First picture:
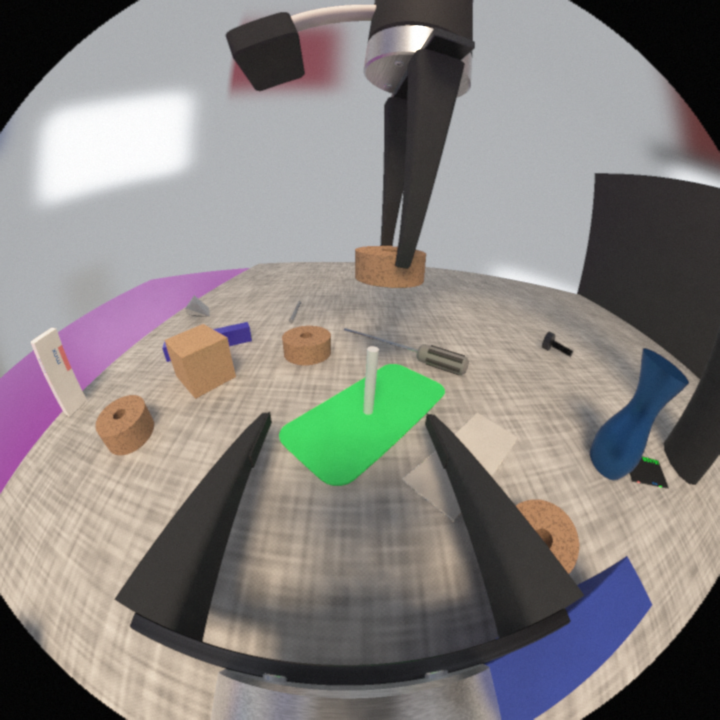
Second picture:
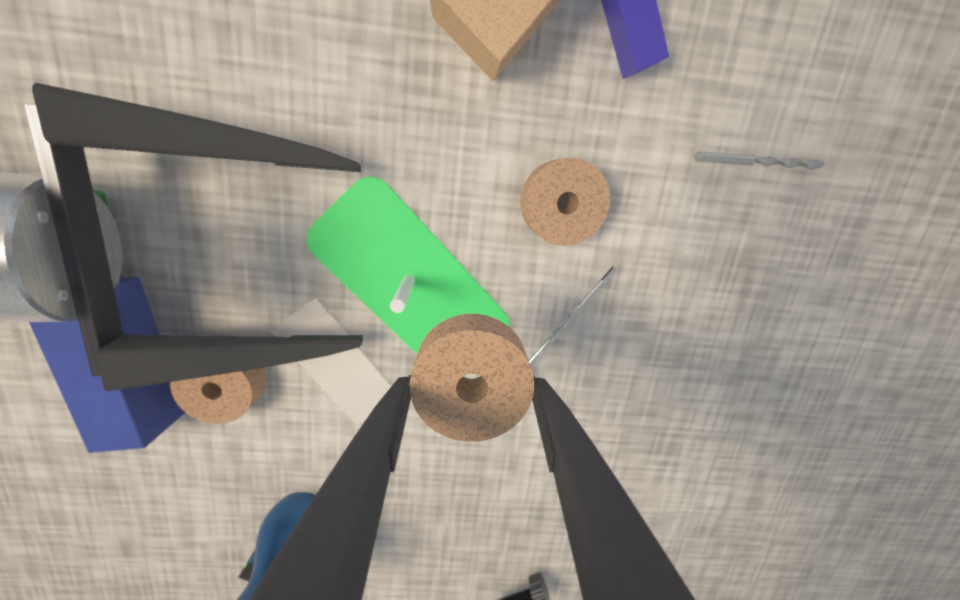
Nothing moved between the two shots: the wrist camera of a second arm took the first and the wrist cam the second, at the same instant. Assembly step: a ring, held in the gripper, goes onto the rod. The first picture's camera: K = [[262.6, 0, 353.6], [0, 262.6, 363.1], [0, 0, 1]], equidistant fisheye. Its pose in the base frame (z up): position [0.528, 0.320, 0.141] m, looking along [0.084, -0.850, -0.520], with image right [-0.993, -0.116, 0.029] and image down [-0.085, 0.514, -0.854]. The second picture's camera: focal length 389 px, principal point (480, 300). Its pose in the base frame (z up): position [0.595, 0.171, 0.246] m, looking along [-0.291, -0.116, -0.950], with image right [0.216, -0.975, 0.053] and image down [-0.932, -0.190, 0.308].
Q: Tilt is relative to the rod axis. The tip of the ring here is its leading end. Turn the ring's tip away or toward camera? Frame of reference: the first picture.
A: toward
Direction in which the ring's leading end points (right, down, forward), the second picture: [-0.03, -0.28, 0.96]
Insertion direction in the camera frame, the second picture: [-0.05, -0.31, 0.95]
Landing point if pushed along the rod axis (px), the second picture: (469, 333)
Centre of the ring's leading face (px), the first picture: (389, 278)
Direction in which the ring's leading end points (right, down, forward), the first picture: [0.00, 0.84, 0.54]
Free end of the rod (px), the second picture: (397, 306)
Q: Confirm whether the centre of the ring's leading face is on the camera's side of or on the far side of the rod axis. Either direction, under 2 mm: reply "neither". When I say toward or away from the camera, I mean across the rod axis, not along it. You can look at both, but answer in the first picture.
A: Far side
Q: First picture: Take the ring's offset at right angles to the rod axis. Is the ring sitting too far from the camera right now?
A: Yes
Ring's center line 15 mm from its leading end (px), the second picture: (472, 383)
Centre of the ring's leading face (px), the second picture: (471, 365)
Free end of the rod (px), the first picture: (373, 349)
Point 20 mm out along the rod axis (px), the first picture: (375, 316)
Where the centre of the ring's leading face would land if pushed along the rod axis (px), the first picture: (385, 325)
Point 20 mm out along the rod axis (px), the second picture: (390, 321)
